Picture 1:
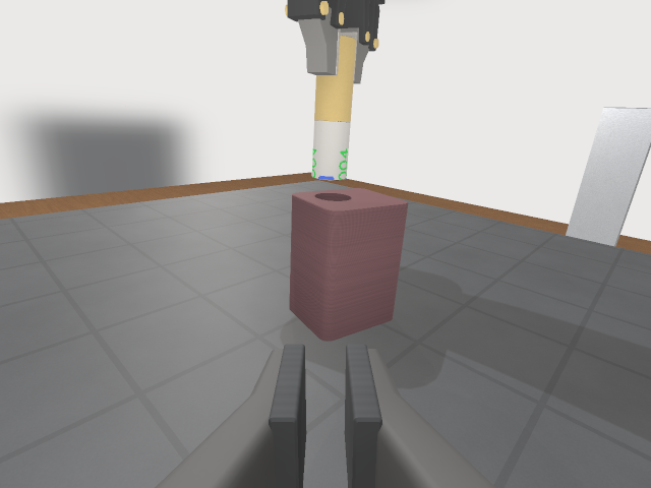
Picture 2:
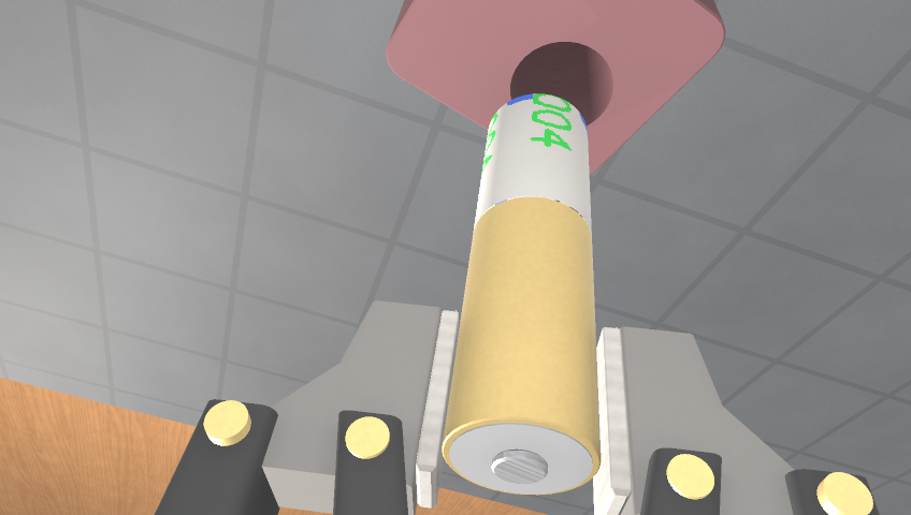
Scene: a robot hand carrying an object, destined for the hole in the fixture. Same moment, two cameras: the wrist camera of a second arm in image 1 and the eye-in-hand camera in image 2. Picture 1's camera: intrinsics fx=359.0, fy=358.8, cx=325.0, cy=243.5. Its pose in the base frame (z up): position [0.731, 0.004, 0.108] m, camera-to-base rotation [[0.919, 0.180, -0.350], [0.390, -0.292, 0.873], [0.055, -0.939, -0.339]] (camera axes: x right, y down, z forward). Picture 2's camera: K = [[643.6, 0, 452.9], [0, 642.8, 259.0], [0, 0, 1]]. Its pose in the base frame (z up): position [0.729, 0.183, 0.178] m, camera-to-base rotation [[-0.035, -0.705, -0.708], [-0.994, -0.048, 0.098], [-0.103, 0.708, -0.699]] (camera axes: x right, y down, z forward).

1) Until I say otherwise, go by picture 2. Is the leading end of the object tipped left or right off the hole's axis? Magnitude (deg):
1 degree right
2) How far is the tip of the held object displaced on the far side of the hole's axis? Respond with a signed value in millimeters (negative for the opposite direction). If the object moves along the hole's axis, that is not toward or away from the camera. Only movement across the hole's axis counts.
4
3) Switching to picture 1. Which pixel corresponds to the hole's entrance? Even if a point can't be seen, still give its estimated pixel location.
(333, 196)
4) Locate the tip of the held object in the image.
(329, 177)
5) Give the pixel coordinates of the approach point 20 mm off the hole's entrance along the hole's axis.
(335, 157)
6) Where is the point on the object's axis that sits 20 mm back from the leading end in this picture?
(331, 138)
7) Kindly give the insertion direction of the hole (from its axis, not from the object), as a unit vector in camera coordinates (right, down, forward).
[-0.06, 0.94, 0.34]
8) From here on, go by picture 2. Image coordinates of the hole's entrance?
(561, 89)
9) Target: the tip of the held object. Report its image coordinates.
(537, 136)
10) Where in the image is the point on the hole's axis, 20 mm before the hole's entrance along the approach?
(562, 152)
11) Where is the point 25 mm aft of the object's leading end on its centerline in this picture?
(532, 227)
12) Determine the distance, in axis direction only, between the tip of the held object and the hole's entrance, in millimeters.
9
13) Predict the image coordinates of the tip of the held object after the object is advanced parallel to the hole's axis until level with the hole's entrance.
(537, 110)
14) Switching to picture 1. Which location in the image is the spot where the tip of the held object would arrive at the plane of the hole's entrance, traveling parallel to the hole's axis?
(328, 194)
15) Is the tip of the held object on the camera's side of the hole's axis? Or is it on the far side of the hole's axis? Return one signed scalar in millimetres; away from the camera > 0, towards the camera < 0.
6
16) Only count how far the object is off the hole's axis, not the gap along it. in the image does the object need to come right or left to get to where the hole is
right
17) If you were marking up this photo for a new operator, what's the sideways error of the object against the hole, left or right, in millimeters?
Left, 3 mm
